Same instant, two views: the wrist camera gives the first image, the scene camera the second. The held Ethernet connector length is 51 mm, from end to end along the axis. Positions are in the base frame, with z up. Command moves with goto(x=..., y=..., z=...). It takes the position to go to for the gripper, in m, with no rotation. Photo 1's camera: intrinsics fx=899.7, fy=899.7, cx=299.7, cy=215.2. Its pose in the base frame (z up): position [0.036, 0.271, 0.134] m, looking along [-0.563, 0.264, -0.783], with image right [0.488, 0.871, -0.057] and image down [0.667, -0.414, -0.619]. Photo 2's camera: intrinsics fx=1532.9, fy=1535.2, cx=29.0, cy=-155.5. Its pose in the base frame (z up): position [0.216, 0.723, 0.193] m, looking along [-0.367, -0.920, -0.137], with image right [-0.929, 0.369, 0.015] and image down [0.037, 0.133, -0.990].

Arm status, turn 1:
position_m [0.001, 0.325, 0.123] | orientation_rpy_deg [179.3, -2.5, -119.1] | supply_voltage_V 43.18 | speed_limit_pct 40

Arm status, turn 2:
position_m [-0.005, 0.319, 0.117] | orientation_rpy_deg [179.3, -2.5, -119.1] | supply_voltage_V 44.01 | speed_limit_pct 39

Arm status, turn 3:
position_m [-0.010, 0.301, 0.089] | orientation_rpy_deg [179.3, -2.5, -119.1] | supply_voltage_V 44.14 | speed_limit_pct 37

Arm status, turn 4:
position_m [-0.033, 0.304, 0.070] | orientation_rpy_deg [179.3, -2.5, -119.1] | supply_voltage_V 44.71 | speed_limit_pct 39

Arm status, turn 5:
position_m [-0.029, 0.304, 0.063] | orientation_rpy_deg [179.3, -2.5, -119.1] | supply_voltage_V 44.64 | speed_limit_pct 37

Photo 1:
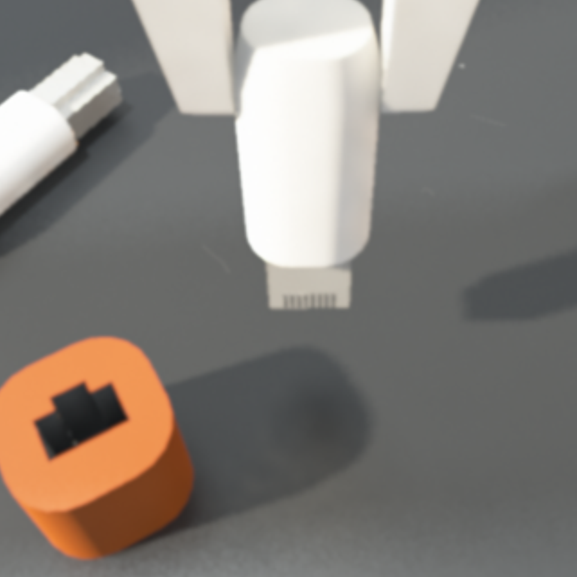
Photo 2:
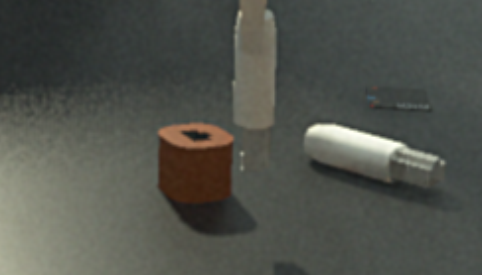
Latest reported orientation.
[179.3, -2.5, -119.1]
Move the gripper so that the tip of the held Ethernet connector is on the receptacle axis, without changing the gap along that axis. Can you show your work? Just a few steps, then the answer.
Now at [-0.029, 0.304, 0.063]
Move by [0.001, -0.037, 0.000]
x: -0.029 + 0.001 = -0.028
y: 0.304 - 0.037 = 0.267
z: 0.063 + 0.000 = 0.063
Answer: goto(x=-0.028, y=0.267, z=0.063)
